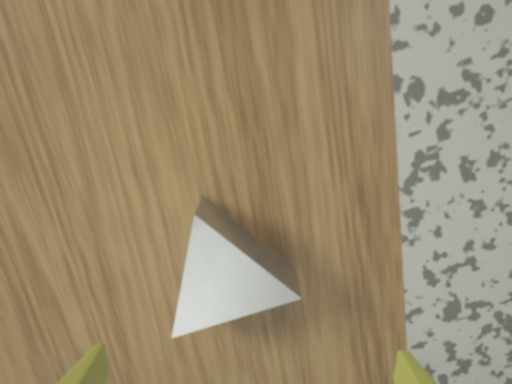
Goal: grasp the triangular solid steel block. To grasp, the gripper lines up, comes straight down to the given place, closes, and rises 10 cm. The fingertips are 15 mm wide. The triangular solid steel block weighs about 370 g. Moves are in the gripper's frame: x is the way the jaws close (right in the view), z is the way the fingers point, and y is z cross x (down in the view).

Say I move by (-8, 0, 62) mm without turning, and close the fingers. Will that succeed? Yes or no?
Yes
